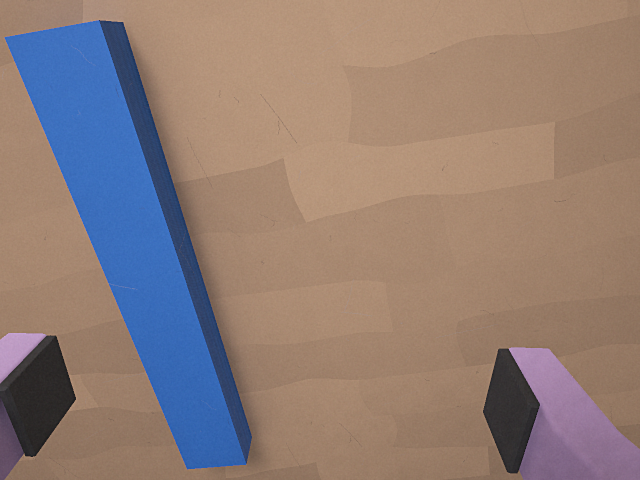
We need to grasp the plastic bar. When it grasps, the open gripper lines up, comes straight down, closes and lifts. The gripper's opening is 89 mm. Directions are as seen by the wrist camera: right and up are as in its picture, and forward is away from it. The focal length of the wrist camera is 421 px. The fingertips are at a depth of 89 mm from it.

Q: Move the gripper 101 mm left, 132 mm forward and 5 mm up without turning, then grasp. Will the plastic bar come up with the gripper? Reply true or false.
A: false

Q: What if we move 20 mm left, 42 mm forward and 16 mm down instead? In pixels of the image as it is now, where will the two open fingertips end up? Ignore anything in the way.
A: (83, 376) and (368, 384)

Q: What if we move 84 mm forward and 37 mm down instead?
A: (189, 395) and (406, 402)

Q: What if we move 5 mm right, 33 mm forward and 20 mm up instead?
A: (153, 263) and (461, 271)

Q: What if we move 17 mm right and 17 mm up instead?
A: (150, 285) and (573, 296)
